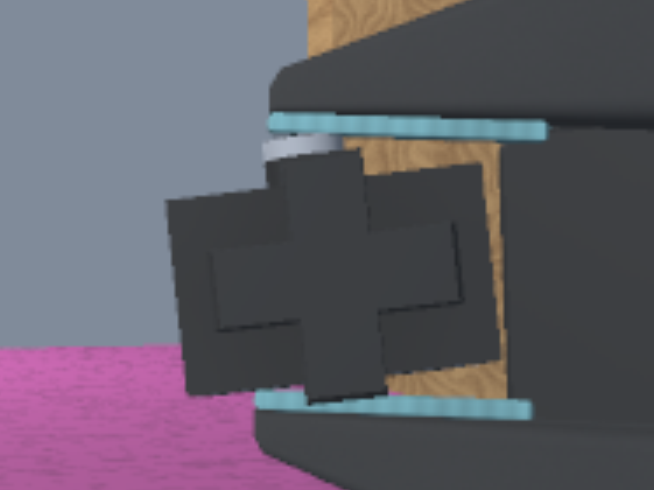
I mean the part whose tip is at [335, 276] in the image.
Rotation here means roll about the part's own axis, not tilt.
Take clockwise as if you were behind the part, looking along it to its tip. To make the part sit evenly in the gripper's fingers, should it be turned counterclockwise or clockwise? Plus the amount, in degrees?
9° counterclockwise

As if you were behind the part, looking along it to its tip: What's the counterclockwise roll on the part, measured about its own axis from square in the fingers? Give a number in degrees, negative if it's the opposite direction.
-9

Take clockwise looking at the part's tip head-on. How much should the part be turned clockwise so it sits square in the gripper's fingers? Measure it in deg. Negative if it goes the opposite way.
+9

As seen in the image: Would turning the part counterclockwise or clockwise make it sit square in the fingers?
clockwise
